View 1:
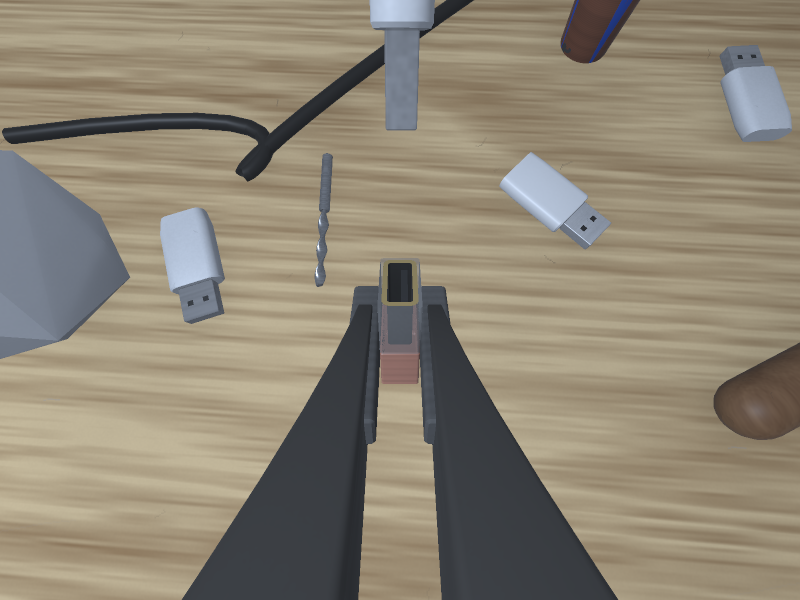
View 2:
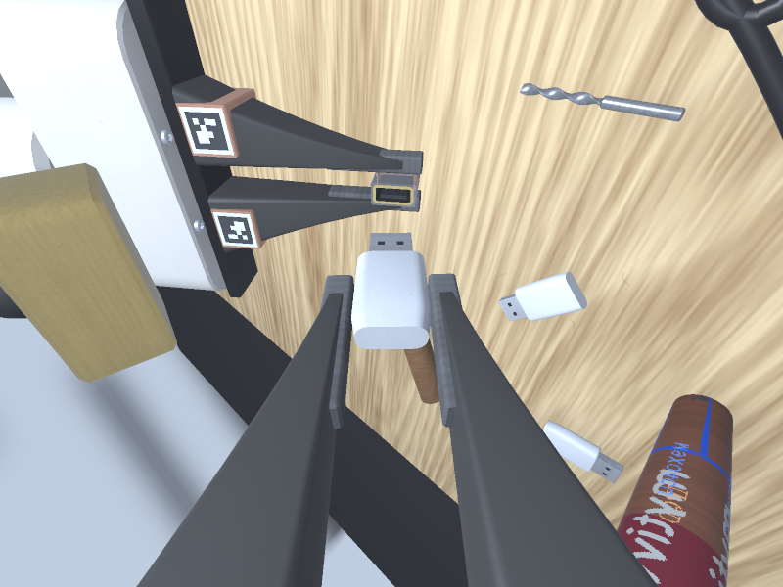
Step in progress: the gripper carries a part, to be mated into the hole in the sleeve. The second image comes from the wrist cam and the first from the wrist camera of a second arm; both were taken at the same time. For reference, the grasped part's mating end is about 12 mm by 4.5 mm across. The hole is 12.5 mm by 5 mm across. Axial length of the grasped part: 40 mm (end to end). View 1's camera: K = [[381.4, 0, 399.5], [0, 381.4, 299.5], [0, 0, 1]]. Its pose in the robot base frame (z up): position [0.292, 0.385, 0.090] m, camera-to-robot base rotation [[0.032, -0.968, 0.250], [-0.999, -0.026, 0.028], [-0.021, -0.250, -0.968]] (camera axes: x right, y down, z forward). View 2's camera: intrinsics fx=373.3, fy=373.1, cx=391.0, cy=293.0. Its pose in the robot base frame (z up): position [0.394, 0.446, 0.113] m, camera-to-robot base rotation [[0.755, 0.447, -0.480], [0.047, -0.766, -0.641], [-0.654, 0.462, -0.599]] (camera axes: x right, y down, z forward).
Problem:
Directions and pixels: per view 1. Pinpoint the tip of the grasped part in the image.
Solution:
[400, 123]
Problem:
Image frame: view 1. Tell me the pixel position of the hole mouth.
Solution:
[399, 281]
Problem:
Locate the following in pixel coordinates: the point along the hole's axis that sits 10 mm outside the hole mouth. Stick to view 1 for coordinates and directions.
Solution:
[399, 239]
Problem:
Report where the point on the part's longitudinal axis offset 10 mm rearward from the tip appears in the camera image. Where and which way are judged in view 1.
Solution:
[401, 46]
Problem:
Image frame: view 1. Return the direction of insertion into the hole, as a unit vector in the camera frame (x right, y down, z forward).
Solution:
[0.00, 0.74, 0.67]
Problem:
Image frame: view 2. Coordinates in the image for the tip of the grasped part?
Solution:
[390, 238]
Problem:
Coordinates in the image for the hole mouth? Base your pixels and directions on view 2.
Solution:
[393, 195]
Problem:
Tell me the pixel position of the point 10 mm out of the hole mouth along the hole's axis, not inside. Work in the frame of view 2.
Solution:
[389, 208]
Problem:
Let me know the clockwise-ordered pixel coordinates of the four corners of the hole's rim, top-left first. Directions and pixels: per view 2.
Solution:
[375, 187], [410, 189], [410, 202], [375, 200]
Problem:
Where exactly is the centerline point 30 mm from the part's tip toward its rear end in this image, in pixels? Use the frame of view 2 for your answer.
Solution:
[391, 307]
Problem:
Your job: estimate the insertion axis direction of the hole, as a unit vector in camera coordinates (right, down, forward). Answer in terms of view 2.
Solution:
[0.13, -0.63, 0.76]
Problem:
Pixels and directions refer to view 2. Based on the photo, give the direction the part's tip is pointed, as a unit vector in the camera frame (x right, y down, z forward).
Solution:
[-0.01, -0.64, 0.77]
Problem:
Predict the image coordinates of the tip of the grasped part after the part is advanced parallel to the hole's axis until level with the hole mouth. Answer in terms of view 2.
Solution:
[401, 196]
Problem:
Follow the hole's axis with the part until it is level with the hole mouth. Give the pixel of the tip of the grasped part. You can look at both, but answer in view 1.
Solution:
[400, 272]
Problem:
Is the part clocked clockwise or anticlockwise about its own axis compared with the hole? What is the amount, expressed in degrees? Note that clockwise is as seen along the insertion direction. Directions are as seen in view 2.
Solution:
Anticlockwise, 1.0°
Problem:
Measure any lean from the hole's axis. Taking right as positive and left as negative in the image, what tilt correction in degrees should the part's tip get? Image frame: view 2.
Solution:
7.5°
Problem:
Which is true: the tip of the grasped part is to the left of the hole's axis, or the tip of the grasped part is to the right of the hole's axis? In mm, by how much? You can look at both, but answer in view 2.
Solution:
Right, 3 mm
